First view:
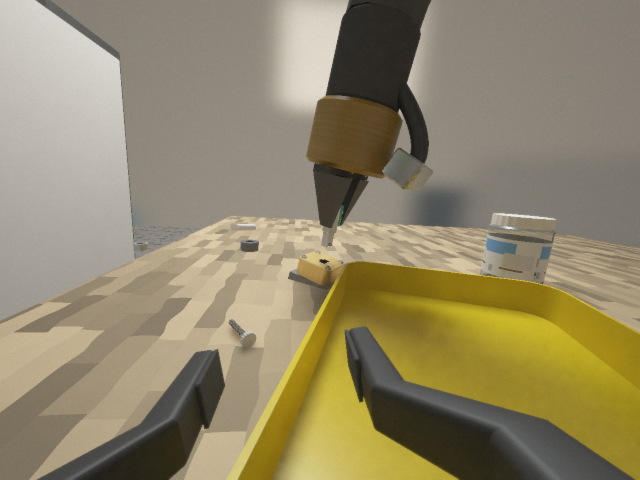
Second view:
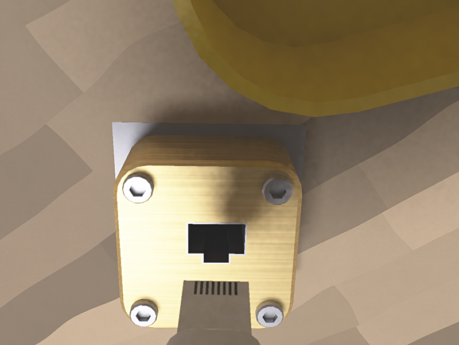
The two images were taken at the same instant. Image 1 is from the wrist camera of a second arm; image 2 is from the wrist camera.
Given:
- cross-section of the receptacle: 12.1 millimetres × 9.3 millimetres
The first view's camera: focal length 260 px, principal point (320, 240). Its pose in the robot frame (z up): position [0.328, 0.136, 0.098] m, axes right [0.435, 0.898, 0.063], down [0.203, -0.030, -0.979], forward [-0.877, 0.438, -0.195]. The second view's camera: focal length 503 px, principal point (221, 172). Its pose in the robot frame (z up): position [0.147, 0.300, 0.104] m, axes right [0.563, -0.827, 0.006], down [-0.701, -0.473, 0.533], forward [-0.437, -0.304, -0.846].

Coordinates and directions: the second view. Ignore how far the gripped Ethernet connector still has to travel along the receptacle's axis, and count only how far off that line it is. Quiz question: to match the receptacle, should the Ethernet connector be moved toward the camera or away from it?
Toward it
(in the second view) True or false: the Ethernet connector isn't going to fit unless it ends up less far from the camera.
True
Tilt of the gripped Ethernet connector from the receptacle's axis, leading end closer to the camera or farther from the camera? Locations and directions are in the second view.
closer
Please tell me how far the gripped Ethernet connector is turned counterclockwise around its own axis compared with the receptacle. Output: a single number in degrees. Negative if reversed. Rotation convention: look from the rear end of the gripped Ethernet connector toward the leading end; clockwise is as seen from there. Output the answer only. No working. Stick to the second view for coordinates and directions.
0
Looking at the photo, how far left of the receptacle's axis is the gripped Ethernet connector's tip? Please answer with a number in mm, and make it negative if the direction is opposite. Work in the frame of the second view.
0.1
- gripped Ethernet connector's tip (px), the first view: (326, 245)
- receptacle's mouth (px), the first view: (324, 261)
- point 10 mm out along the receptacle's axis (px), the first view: (326, 252)
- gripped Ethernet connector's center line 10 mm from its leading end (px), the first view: (328, 236)
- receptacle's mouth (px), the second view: (216, 239)
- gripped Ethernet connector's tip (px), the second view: (215, 294)
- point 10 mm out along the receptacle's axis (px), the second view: (216, 263)
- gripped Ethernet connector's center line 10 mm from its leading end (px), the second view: (214, 335)
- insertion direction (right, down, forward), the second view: [-0.01, -0.36, 0.93]
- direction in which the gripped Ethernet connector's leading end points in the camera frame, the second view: [0.01, -0.45, 0.90]
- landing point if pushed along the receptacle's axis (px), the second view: (215, 246)
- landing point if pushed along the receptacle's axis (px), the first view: (322, 260)
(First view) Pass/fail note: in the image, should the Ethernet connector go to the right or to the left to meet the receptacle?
To the right
